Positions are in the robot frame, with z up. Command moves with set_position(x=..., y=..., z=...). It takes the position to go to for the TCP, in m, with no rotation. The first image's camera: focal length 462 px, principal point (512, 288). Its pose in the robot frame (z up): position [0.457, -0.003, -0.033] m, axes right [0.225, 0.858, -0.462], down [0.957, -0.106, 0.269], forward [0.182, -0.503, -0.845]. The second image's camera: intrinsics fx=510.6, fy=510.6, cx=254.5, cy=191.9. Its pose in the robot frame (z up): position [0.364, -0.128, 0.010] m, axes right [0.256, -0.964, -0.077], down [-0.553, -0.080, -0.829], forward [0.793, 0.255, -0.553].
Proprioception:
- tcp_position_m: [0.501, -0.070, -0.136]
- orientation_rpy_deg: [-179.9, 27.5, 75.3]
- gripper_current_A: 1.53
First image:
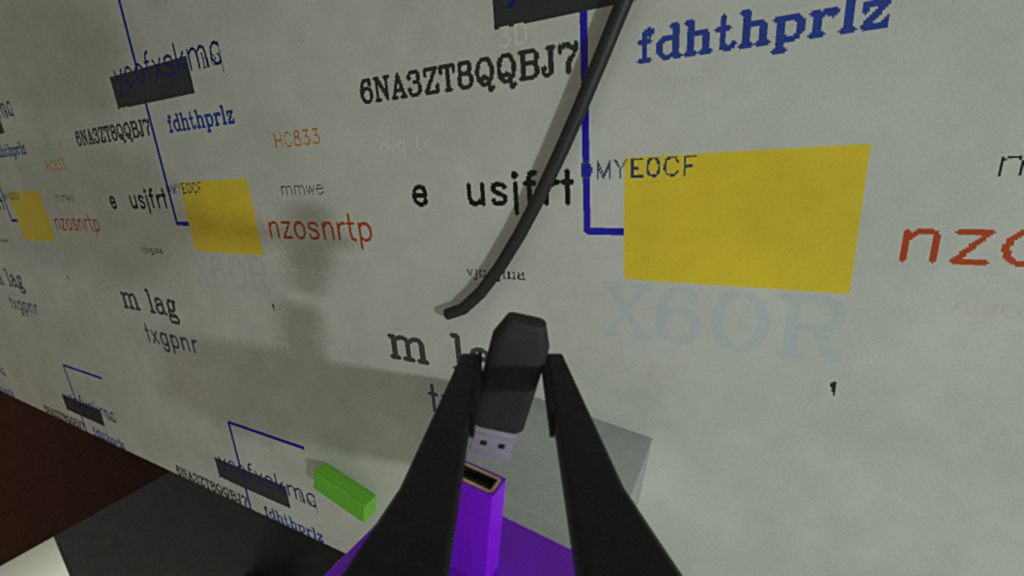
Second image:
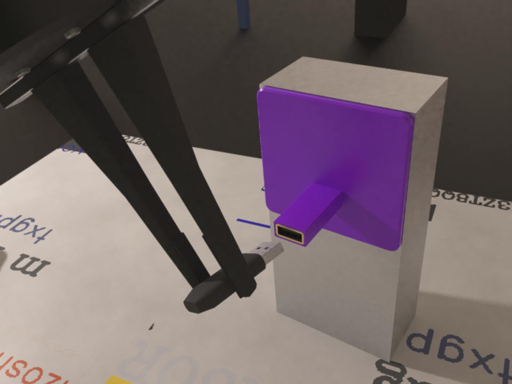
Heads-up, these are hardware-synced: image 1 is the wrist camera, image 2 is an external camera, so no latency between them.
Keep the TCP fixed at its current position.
set_position(x=0.501, y=-0.070, z=-0.136)
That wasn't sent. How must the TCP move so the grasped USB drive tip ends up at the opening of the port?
set_position(x=0.508, y=-0.075, z=-0.134)
